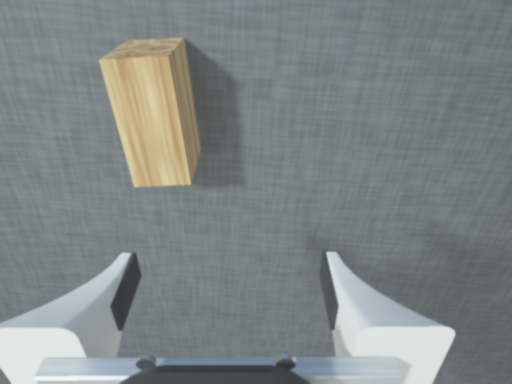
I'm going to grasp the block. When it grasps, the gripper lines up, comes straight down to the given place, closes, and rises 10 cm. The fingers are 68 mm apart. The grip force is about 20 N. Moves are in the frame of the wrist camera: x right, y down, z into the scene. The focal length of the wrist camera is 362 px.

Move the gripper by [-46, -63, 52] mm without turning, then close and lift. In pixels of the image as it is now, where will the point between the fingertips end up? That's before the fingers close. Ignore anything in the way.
[149, 122]

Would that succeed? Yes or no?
Yes
